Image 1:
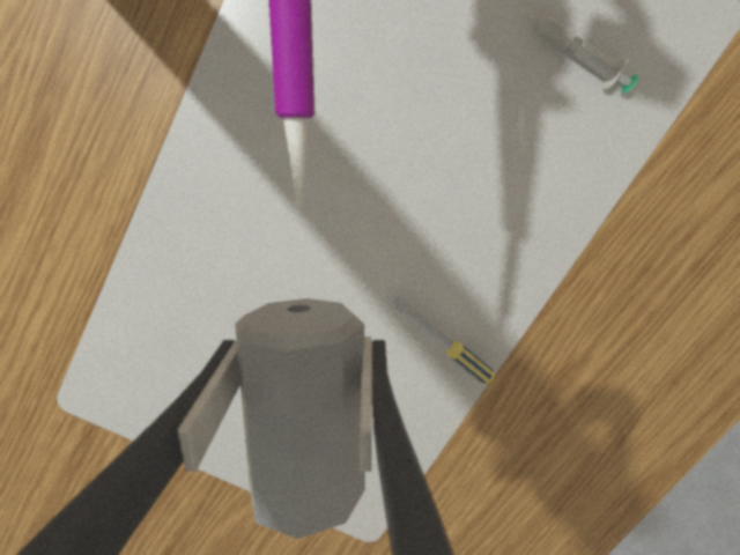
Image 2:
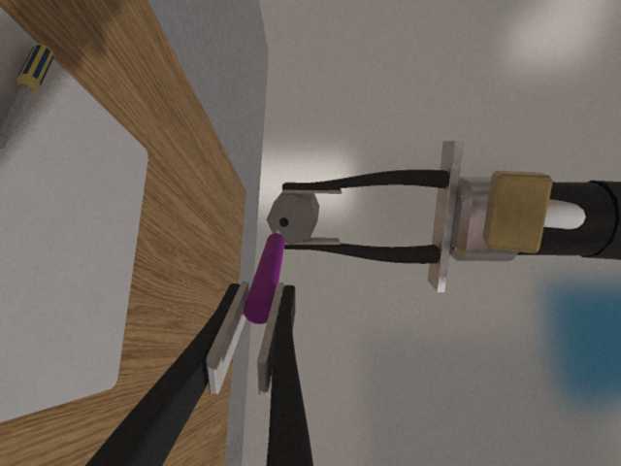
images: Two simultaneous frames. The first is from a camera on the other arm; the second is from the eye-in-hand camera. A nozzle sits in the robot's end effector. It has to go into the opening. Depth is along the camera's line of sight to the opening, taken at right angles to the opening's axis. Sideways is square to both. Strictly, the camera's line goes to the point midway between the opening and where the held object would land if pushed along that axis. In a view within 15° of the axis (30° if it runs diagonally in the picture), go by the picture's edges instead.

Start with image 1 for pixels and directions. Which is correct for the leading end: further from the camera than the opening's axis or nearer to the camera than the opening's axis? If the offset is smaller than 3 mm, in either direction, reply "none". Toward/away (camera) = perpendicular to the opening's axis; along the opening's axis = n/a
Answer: none

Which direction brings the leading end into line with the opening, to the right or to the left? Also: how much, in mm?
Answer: 1 mm left

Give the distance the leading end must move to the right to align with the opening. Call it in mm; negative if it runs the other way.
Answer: -1

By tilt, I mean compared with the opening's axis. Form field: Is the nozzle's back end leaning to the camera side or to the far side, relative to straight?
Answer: The back end leans 4° to the camera side.

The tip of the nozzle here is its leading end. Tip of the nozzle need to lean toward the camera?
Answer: Yes
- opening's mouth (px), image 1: [298, 308]
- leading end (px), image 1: [299, 207]
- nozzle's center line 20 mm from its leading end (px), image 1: [295, 124]
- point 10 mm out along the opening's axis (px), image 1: [297, 273]
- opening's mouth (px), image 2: [283, 222]
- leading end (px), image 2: [278, 231]
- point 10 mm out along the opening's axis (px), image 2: [281, 226]
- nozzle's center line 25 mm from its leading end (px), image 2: [275, 243]
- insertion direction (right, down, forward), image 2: [0.04, -0.27, 0.96]
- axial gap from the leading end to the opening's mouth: 27 mm
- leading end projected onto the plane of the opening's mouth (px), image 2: [284, 220]
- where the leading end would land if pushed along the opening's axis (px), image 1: [304, 308]
